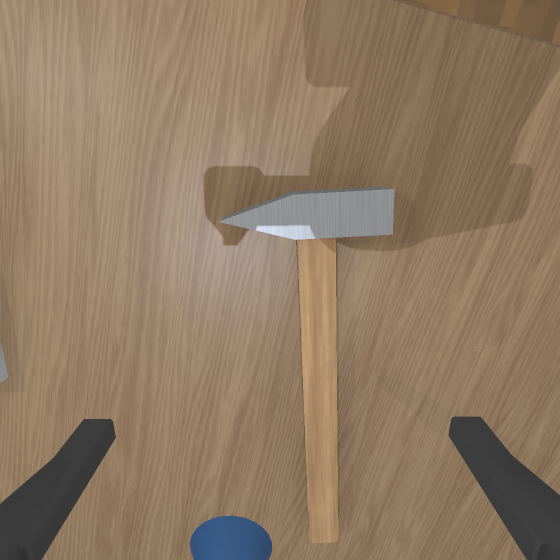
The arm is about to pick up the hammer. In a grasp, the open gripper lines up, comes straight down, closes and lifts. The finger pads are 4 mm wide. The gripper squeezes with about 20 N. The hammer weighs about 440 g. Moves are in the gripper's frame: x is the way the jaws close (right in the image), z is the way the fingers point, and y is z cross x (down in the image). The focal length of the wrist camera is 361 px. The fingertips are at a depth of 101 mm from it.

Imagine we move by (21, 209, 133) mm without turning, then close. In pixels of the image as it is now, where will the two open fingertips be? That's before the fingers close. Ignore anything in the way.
(250, 531) and (367, 530)

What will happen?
It swings in the fingers, since they grip too far from its center of mass.

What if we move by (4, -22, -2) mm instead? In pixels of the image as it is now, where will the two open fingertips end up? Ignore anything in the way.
(115, 360) and (478, 357)

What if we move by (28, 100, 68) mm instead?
(248, 497) and (421, 496)

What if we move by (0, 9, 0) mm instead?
(119, 455) and (444, 453)

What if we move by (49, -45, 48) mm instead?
(287, 235) and (540, 233)

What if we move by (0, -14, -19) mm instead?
(67, 433) and (496, 430)

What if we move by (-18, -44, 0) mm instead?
(14, 277) and (397, 274)

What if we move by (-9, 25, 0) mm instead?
(96, 498) and (407, 496)

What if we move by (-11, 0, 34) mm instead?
(126, 365) and (379, 363)
